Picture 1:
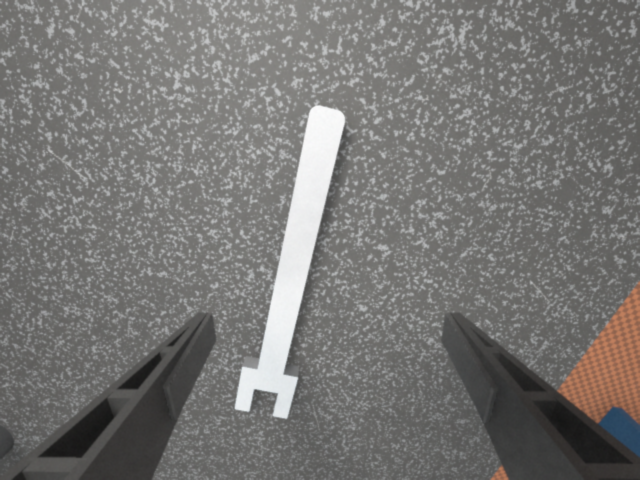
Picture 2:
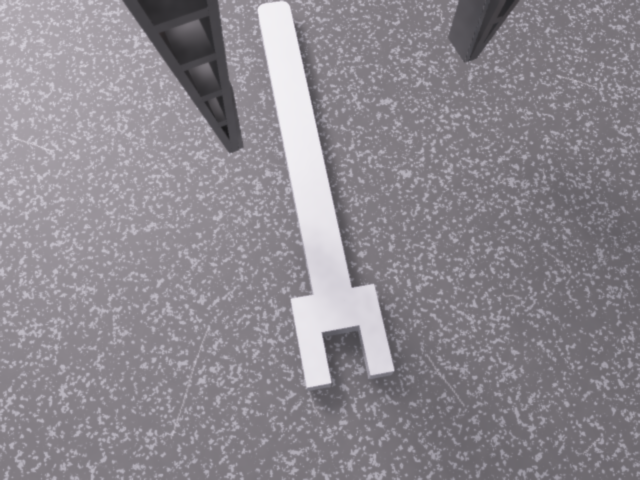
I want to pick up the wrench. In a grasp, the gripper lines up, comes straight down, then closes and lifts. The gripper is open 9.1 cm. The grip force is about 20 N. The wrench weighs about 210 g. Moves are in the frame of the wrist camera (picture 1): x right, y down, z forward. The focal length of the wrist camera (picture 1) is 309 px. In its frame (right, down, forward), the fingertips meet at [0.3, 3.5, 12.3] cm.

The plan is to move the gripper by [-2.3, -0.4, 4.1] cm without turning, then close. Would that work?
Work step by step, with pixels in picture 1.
Open fingertips: [198, 297] and [369, 297]
Their height above the table: 0.5 cm
Way in: clear.
The fingers overlap it by 0.3 cm from their tips.
Width at the pads: 1.7 cm
Once gripped, the pads press on it head-on.
Weight: about 210 g
Center of mass: [286, 300], 0.3 cm horizontally from the middle of where it's gripped
The pads can hold that.
Answer: Yes.
